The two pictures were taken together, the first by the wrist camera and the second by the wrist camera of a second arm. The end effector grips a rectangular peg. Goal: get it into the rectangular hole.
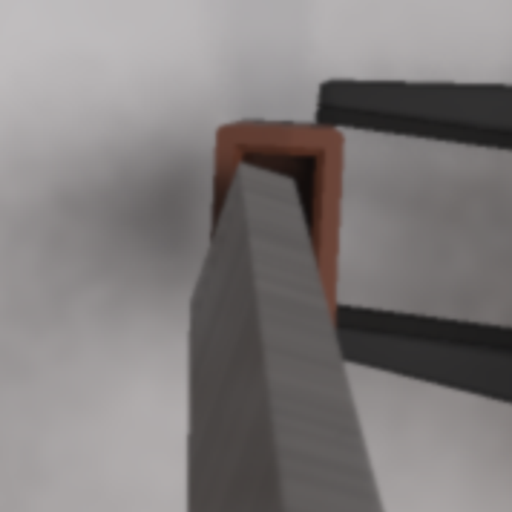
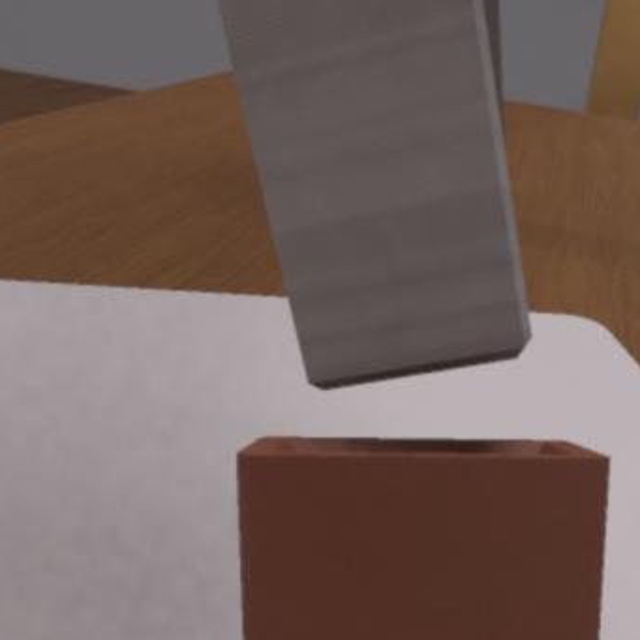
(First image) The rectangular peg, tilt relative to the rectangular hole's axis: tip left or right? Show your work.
Tip at (240, 239)
50 mm back along its center line: (266, 474)
If it were straight, that would be at (201, 319)
The difference has a component of 63.5 px right
At about 14.93 px/mm, that's 63.5 / 14.93 = 4.3 mm
Its back end leans asin(4.3 / 50) = 5° that way, so its tip points left
Answer: left
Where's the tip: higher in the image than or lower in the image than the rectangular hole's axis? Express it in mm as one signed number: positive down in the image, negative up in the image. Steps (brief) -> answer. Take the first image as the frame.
Tip at (240, 239), rectangular hole at (275, 238)
Gap along the axis ≈ 5.4 mm
Pushed straight in, it lands at (243, 234)
Its miss has a component of 4.5 px up in the image
Scale that way ≈ 9.05 px/mm
Offset = 4.5 / 9.05 = 0.5 mm
Answer: -0.5
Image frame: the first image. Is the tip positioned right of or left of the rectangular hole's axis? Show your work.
Tip at (240, 239), rectangular hole at (275, 238)
Gap along the axis ≈ 5.4 mm
Pushed straight in, it lands at (243, 234)
Its miss has a component of 31.7 px left
Scale that way ≈ 9.07 px/mm
Offset = 31.7 / 9.07 = 3.5 mm
Answer: left
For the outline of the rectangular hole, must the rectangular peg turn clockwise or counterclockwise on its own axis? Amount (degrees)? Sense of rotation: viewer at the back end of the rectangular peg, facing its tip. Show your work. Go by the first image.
Across its tip, its midline runs from (221, 233) to (260, 245)
Matched to the rectangular hole, that would run from (220, 238) to (261, 239)
So it's rolled about 16° clockwise
Answer: counterclockwise, 16°
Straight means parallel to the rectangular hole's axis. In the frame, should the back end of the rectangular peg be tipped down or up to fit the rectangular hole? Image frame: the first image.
up
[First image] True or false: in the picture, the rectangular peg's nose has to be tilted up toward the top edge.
False
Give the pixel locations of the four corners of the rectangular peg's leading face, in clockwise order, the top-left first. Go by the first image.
(243, 169), (283, 181), (237, 307), (198, 295)
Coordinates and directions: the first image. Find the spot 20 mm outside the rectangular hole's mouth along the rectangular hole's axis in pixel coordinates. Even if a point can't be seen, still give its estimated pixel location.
(269, 260)
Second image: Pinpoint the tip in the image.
(423, 370)
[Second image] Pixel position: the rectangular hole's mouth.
(421, 446)
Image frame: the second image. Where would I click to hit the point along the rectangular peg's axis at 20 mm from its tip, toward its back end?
(367, 75)
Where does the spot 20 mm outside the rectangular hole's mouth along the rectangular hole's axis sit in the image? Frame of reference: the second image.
(425, 149)
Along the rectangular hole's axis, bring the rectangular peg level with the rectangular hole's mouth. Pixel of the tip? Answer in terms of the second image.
(422, 442)
